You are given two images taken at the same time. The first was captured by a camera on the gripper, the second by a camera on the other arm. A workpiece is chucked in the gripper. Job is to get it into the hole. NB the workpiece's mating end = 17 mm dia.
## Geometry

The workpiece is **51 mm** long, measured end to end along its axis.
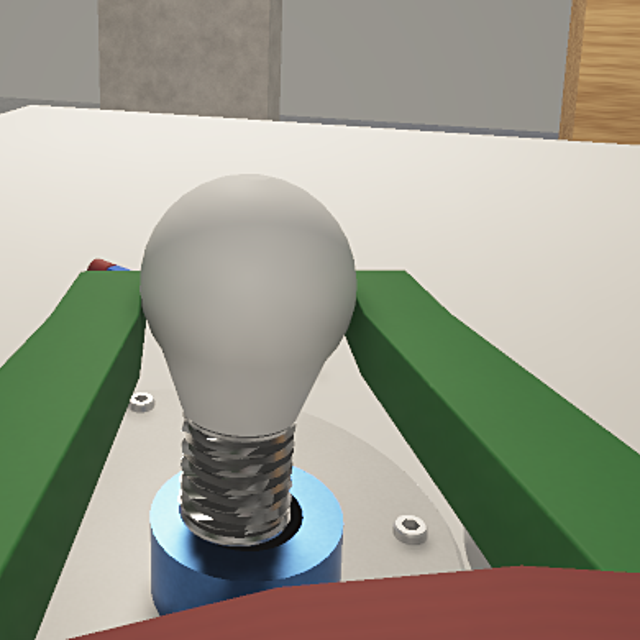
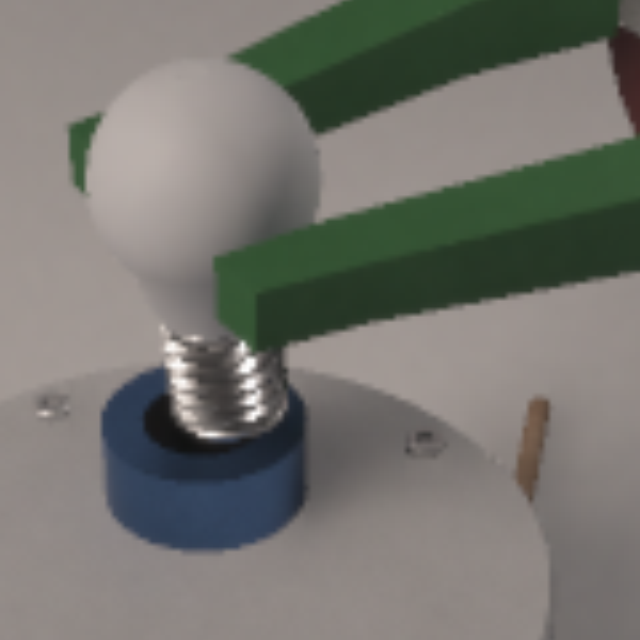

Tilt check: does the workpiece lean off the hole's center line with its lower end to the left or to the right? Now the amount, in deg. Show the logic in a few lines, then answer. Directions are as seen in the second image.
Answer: Lower end at (230, 407)
50 mm back along its center line: (192, 81)
If it were straight, that would be at (222, 82)
The difference has a component of 29.8 px to the left
At about 7.97 px/mm, that's 29.8 / 7.97 = 3.7 mm
Its rear end leans asin(3.7 / 50) = 4° that way, so its lower end points to the right
Answer: 4° right
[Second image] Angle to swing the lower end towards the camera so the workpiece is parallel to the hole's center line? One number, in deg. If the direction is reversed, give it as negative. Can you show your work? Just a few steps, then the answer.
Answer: Lower end at (230, 407)
50 mm back along its center line: (192, 81)
If it were straight, that would be at (222, 82)
The difference has a component of 2.2 px further from the camera
At about 3.83 px/mm, that's 2.2 / 3.83 = 0.6 mm
Its rear end leans asin(0.6 / 50) = 1° that way, so its lower end points nearer to the camera
Answer: -1
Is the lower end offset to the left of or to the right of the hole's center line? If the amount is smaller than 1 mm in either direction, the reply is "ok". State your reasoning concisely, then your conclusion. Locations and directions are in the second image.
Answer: Lower end at (230, 407), hole at (203, 419)
Gap along the axis ≈ 2.1 mm
Pushed straight in, it lands at (231, 419)
Its miss has a component of 27.3 px to the right
Scale that way ≈ 7.06 px/mm
Offset = 27.3 / 7.06 = 3.9 mm
Answer: Right
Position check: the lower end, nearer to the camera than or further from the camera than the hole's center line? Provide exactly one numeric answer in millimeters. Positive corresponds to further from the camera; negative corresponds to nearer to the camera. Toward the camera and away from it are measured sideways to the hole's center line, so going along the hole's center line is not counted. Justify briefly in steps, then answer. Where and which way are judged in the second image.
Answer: The second image: lower end at (230, 407), hole at (203, 419)
The first image: lower end at (233, 514), hole at (246, 512)
Let g be the gap along the axis, d the offset away from the second image's camera, and s the offset to the right in the second image
s ≈ 3.9 mm
In the second image it looks 1.5 mm out along the axis: 0.81 g + 0.59 d = 1.5
In the first image it looks -1.9 mm across the axis (right is positive): 0.91 d - 0.42 s = -1.9
Solving: g = 2.1 mm, d = -0.3 mm
Answer: -0.3
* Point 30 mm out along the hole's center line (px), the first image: (249, 330)
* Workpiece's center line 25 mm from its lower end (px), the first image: (243, 355)
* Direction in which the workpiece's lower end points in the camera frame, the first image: [-0.05, 0.99, 0.16]
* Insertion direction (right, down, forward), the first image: [-0.01, 0.98, 0.22]
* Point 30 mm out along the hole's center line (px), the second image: (196, 235)
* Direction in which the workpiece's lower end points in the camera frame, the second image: [0.10, 0.74, 0.67]
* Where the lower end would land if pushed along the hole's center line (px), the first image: (233, 526)
